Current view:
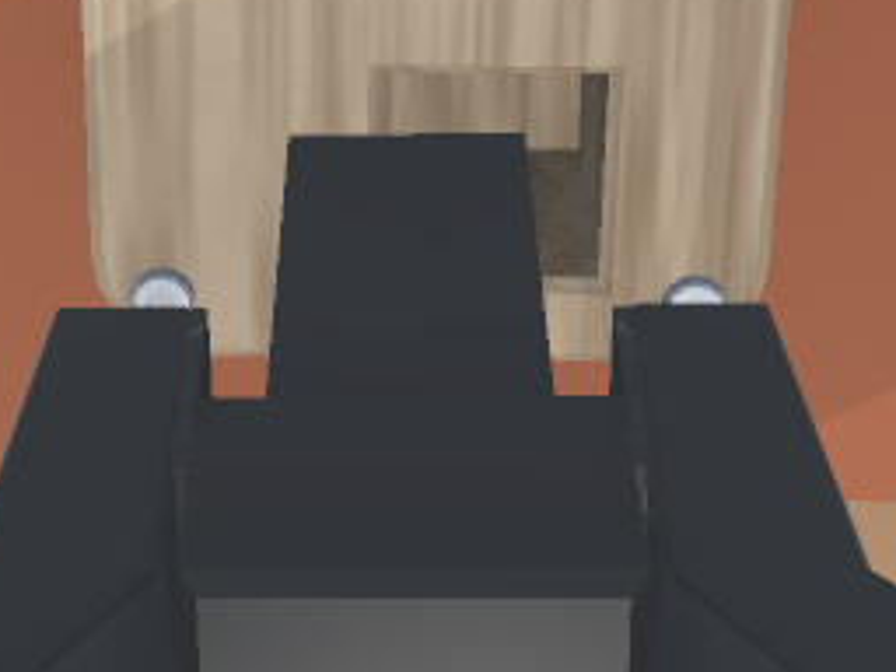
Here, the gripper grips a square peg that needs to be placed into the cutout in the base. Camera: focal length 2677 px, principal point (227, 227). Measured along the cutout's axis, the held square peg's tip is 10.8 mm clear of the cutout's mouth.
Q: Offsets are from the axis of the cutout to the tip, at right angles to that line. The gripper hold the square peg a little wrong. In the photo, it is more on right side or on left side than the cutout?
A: Left side

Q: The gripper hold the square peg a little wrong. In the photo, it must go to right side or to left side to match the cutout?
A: Right side

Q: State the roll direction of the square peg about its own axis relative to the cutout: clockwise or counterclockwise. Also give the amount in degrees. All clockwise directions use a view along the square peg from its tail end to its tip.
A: counterclockwise, 1 degree

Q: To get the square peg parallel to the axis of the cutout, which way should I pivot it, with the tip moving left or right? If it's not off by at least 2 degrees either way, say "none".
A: none

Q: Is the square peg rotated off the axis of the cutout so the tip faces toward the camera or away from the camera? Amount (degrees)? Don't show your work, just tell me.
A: 0 degrees
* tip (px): (407, 240)
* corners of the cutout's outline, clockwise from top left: (381, 76), (610, 79), (599, 283), (378, 280)
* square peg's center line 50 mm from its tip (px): (412, 644)
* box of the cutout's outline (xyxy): [378, 76, 610, 283]
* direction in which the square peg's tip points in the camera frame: [0.06, -0.43, 0.90]
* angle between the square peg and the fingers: 4 degrees
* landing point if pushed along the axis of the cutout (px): (406, 177)
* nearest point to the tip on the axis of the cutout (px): (497, 245)
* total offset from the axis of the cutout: 6.3 mm
